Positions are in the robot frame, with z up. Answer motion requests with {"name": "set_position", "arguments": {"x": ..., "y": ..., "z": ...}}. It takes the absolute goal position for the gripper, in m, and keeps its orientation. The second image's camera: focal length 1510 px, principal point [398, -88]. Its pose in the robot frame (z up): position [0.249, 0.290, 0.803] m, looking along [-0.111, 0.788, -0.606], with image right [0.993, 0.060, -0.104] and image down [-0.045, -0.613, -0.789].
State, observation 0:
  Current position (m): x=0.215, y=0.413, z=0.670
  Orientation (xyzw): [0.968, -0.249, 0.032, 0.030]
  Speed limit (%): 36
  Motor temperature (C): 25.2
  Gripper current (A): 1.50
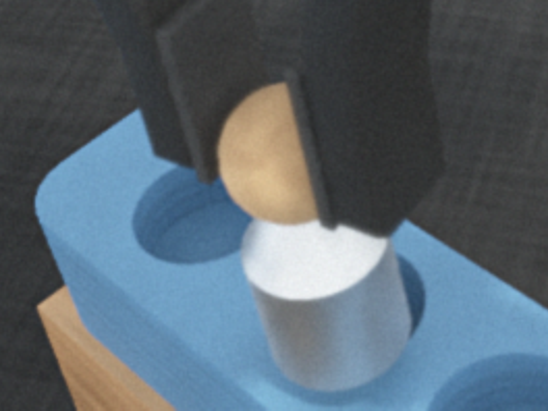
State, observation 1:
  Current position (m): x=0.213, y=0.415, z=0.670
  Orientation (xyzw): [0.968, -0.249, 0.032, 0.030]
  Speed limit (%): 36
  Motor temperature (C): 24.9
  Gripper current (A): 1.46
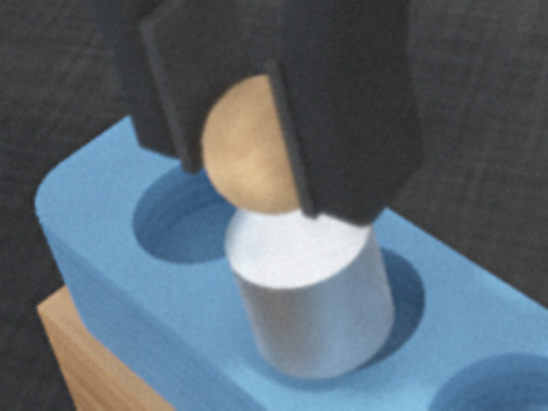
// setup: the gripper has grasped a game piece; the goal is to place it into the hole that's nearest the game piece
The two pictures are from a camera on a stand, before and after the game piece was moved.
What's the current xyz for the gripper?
x=0.213, y=0.415, z=0.670
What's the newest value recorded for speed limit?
36%
